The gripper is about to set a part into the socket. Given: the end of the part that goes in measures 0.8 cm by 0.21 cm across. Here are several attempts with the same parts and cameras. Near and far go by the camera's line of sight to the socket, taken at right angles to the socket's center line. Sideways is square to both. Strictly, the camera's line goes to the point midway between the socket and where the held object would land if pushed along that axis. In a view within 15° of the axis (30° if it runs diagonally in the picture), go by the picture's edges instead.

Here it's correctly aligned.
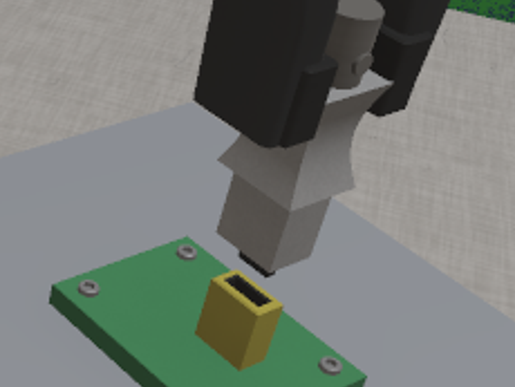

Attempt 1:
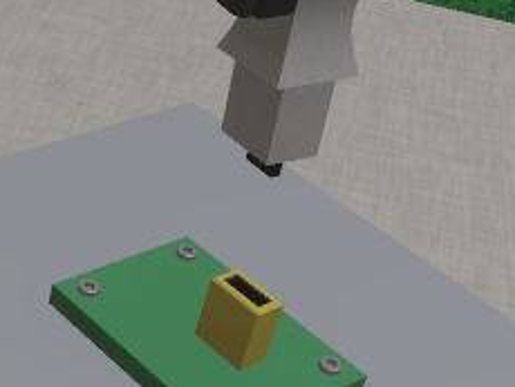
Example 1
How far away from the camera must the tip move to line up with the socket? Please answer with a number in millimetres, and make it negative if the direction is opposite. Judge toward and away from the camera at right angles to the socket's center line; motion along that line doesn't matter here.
-2

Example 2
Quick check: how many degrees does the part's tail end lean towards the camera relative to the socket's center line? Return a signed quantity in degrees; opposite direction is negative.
-3
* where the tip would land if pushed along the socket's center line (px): (227, 278)

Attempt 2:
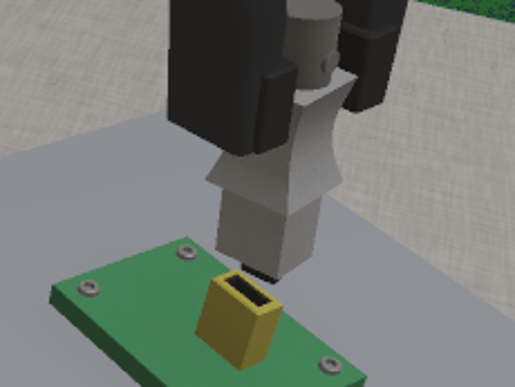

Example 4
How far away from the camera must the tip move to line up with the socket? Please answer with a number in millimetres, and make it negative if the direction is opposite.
-1

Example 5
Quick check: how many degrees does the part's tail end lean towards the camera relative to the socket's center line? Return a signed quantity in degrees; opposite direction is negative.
0
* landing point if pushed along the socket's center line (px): (255, 289)

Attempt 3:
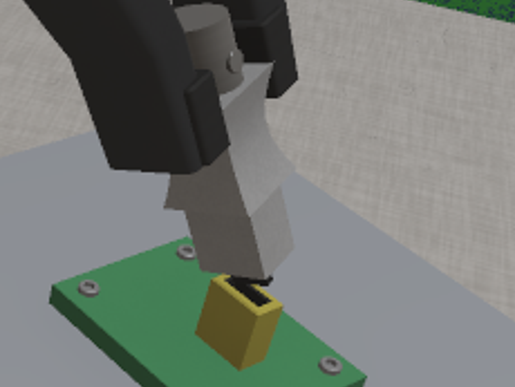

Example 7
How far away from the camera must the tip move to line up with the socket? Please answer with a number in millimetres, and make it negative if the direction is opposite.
0
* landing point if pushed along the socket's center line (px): (249, 291)

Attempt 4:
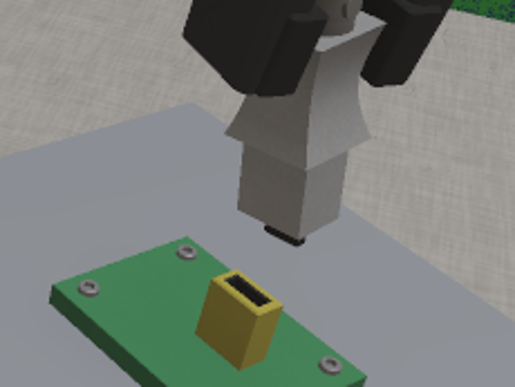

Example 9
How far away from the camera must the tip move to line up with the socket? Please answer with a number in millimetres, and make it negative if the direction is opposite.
3

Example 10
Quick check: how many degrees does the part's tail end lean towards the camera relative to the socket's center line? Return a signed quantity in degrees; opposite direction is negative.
0
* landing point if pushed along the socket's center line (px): (262, 303)

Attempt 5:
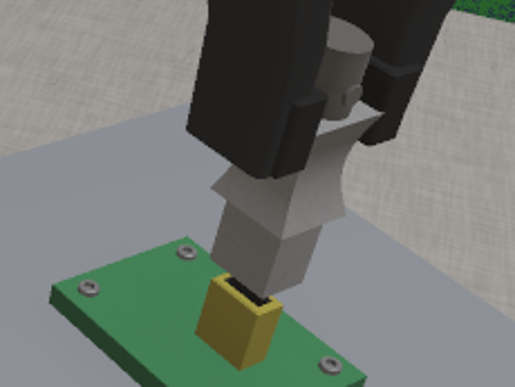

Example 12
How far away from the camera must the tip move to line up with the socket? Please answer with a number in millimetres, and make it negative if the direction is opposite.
0

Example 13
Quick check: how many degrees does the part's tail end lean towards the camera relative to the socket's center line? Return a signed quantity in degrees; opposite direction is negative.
0
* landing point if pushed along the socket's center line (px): (248, 292)

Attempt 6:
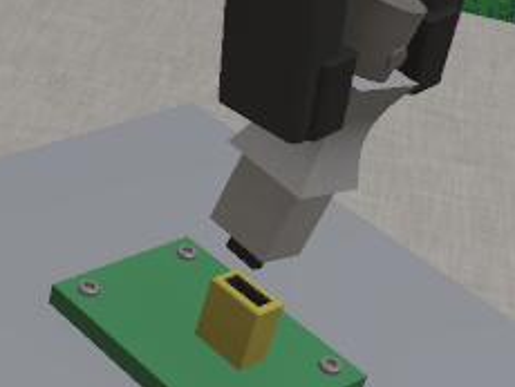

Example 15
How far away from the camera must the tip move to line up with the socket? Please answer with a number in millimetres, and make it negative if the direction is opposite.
3

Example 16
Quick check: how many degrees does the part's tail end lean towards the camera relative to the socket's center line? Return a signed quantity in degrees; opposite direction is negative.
-6
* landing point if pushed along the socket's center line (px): (230, 295)
